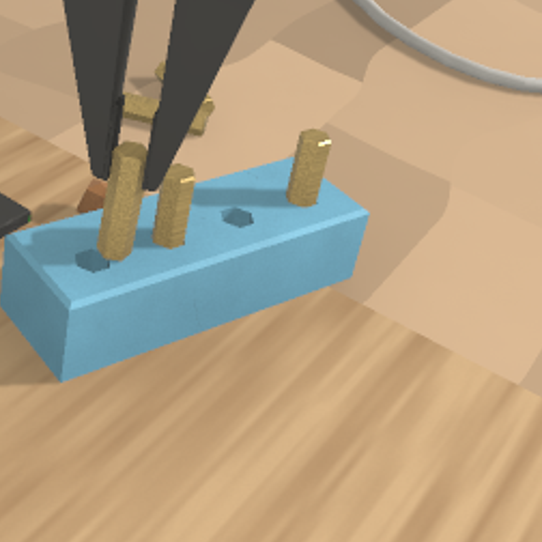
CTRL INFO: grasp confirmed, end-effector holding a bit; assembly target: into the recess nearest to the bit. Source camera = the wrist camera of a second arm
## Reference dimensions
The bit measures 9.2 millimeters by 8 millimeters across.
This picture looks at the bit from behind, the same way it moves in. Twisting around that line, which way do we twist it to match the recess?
Clockwise.
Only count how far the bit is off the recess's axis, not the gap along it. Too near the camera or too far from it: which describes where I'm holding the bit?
Too far from it.
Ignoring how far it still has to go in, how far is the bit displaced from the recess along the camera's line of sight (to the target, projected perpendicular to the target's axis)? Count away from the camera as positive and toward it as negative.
+4.5 mm
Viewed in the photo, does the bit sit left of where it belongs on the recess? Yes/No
No
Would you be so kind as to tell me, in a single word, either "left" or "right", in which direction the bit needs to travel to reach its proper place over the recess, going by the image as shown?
left
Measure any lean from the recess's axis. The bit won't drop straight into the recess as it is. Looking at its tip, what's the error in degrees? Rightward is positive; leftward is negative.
-2°
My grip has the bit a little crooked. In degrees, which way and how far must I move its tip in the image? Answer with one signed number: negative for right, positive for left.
-2°
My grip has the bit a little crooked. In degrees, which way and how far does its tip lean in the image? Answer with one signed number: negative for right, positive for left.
2°
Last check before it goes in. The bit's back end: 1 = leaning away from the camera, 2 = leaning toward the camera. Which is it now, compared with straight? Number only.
2
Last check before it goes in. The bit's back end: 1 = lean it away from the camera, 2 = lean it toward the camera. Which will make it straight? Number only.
1
